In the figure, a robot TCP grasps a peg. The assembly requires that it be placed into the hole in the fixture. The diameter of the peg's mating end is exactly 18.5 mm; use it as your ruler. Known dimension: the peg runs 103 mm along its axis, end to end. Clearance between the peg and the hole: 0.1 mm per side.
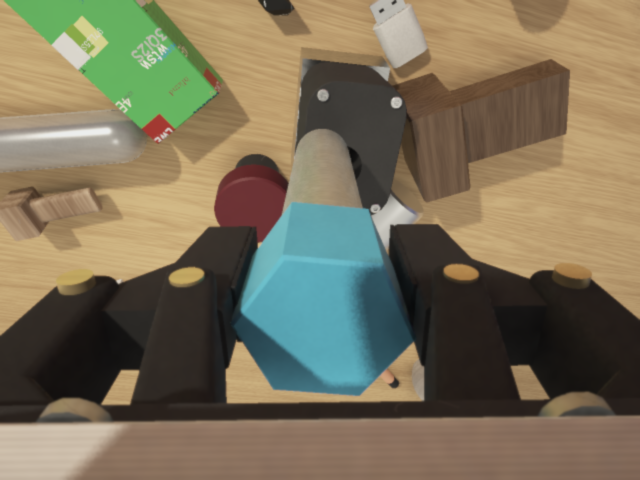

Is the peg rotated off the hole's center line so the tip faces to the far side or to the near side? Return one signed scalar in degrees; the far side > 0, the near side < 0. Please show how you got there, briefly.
If it were straight, the peg would be seen about 21° from end-on
It's seen about 14° from end-on
Its tail end leans 21 - 14 = 7° to the near side, so its tip points to the far side
Answer: +7
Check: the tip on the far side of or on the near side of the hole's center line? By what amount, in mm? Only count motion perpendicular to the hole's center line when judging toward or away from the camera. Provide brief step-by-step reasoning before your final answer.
Tip at (322, 155), hole at (339, 167)
Gap along the axis ≈ 21.2 mm
Pushed straight in, it lands at (317, 136)
Its miss has a component of 35.8 px to the near side
Scale that way ≈ 2.4 px/mm
Offset = 35.8 / 2.4 = 14.9 mm
Answer: Near side, 14.9 mm
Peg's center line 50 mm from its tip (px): (322, 204)
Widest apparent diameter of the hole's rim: 46 px
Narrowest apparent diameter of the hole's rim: 42 px
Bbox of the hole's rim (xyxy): [316, 144, 361, 188]
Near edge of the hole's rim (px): (332, 146)
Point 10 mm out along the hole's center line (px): (342, 176)
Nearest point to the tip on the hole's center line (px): (346, 188)
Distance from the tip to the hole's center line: 15.7 mm
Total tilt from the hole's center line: 8°
